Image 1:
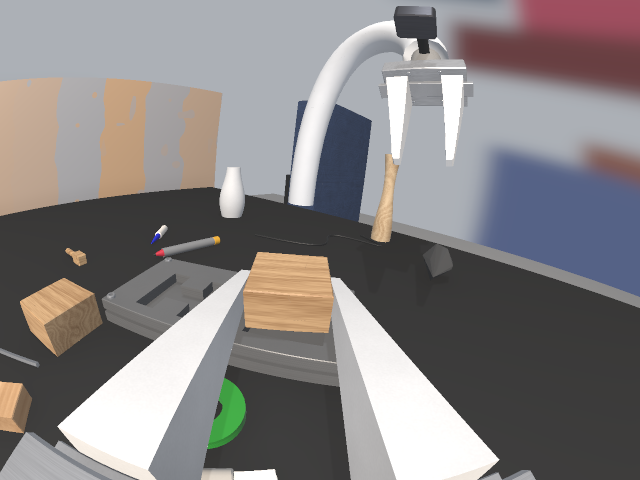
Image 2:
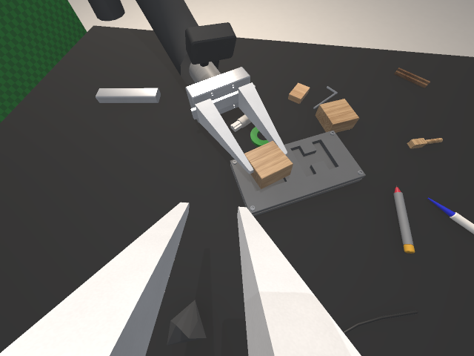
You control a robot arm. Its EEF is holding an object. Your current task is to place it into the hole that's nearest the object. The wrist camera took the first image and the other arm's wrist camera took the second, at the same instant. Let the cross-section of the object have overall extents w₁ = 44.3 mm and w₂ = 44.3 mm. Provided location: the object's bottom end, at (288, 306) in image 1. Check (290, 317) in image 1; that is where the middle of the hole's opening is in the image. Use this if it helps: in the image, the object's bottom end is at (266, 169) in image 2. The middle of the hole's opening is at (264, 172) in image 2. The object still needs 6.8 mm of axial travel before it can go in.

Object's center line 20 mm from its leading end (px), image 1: (290, 278)
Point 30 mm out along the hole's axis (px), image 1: (293, 272)
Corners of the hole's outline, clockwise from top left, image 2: (244, 163), (273, 154), (287, 181), (255, 191)
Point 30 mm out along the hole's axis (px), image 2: (267, 160)
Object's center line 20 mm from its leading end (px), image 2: (267, 160)
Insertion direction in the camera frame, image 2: [0.03, 0.47, 0.88]
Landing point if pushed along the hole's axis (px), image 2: (266, 172)
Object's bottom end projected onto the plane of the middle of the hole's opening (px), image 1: (288, 316)

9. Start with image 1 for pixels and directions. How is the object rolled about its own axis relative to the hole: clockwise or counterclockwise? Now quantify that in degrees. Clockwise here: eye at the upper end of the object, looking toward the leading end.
Counterclockwise, 10°

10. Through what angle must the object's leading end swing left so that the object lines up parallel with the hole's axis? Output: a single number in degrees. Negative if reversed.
1

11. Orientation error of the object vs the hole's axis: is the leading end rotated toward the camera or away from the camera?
Away

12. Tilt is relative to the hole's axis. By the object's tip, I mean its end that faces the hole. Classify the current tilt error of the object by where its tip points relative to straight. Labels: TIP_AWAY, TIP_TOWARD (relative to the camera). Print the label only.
TIP_AWAY

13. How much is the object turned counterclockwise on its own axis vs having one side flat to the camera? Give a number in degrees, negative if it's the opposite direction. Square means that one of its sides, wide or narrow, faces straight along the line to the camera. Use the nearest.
-1

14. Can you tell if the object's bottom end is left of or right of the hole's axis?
Left
